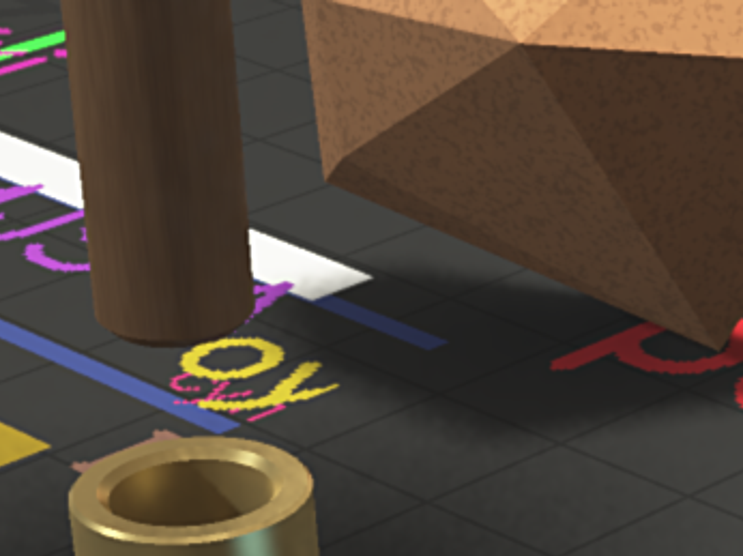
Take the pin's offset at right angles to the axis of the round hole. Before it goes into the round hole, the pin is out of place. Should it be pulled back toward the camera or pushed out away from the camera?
Pulled back
